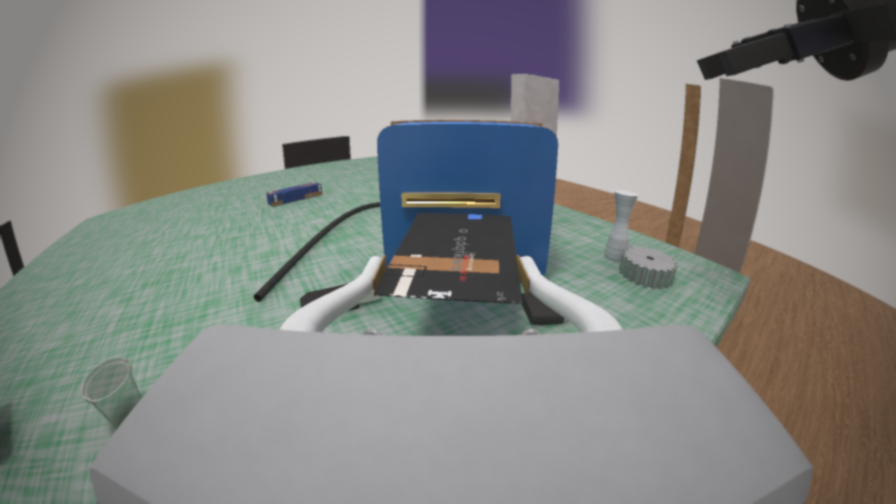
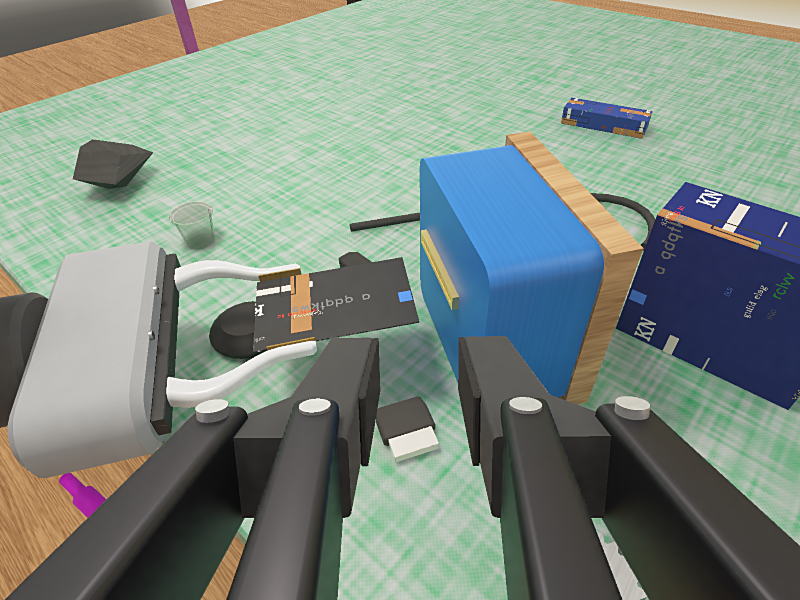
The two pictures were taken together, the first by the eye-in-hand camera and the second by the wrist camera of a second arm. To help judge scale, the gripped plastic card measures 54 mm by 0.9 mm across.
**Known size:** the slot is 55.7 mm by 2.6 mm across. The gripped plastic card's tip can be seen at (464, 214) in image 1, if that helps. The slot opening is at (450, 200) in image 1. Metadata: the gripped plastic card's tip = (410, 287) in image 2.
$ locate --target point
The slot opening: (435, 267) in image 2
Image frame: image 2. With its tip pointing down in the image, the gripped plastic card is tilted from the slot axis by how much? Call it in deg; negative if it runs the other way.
0
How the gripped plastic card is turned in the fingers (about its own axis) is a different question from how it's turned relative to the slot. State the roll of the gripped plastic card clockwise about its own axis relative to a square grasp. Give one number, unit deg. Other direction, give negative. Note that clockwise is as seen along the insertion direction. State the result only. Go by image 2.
0
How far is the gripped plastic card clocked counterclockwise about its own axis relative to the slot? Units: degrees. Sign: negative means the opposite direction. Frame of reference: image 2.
0
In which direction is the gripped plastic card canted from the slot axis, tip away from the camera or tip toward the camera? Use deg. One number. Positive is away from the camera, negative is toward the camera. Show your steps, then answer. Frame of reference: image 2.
If it were straight, the gripped plastic card would be seen about 80° from end-on
It's seen about 86° from end-on
Its rear end leans 86 - 80 = 6° away from the camera, so its tip points toward the camera
=> -6
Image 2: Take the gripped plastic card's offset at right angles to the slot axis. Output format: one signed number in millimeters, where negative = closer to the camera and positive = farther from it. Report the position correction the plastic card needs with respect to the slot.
3.4
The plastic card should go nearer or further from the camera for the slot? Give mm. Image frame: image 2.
Further, 3.4 mm.
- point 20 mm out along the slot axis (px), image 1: (449, 209)
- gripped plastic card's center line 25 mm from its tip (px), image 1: (460, 231)
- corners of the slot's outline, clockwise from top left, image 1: (406, 198), (495, 199), (495, 203), (406, 202)
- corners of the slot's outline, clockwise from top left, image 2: (422, 237), (450, 298), (450, 302), (422, 240)
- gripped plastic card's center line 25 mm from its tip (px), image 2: (365, 295)
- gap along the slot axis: 16.6 mm
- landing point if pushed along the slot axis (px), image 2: (439, 282)
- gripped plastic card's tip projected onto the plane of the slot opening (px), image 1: (463, 206)
